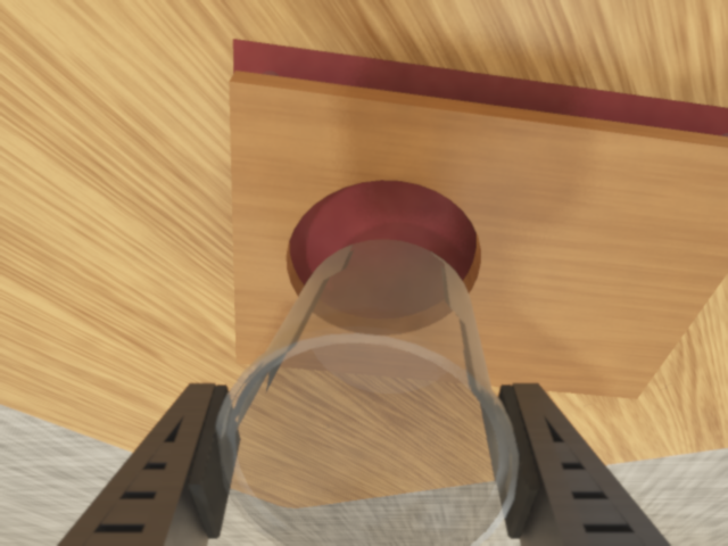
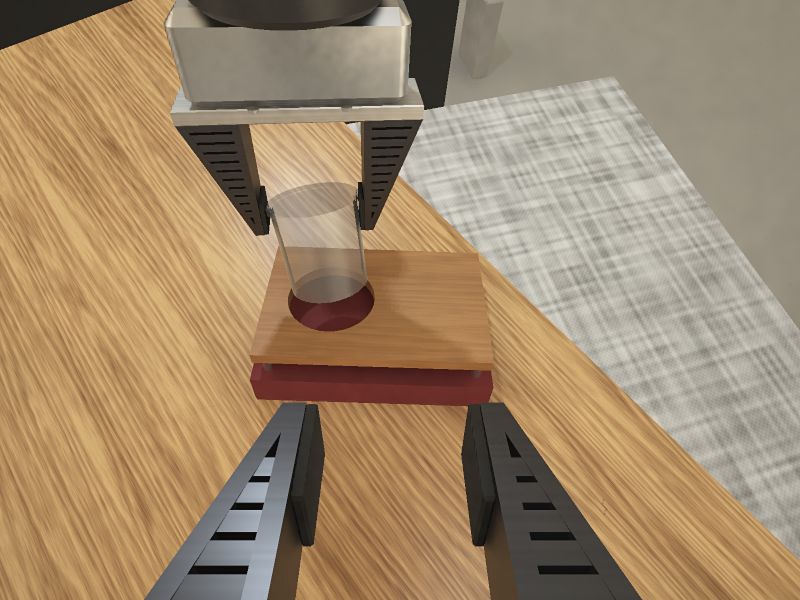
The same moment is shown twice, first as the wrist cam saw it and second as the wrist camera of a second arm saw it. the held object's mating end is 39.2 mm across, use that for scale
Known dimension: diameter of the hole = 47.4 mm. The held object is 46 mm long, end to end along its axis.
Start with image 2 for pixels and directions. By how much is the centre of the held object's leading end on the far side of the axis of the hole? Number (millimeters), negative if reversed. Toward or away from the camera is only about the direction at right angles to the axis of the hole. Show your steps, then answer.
Image 2: leading end at (330, 282), hole at (331, 297)
Image 1: leading end at (385, 321), hole at (383, 266)
Let g be the gap along the axis, d the offset away from image 2's camera, and s the offset to the right in image 2
s ≈ -0.1 mm
In image 2 it looks 7.9 mm out along the axis: 0.67 g + 0.74 d = 7.9
In image 1 it looks 12.4 mm out along the axis: 0.61 g - 0.79 d + 0.02 s = 12.4
Solving: g = 15.7 mm, d = -3.6 mm
Answer: -3.6

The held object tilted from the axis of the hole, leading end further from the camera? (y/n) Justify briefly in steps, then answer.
If it were straight, the held object would be seen about 44° from end-on
It's seen about 61° from end-on
Its back end leans 61 - 44 = 17° further from the camera, so its leading end points nearer to the camera
Answer: no

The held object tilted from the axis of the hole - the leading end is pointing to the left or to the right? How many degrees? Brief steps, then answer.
Leading end at (330, 282)
30 mm back along its center line: (318, 229)
If it were straight, that would be at (325, 238)
The difference has a component of 6.3 px to the left
At about 2.11 px/mm, that's 6.3 / 2.11 = 3.0 mm
Its back end leans asin(3.0 / 30) = 6° that way, so its leading end points to the right
Answer: right, 6°
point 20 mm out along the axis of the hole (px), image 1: (386, 323)
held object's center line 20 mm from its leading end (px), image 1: (377, 370)
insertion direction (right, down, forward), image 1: [0.00, -0.62, 0.78]
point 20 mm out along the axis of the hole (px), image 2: (329, 271)
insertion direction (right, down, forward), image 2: [-0.03, 0.67, 0.75]
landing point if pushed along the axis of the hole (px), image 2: (331, 302)
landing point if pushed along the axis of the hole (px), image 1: (383, 278)

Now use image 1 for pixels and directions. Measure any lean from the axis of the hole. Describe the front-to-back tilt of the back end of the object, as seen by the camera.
Leaning toward the camera

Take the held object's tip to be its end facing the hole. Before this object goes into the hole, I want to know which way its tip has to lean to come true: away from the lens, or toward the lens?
Toward the lens
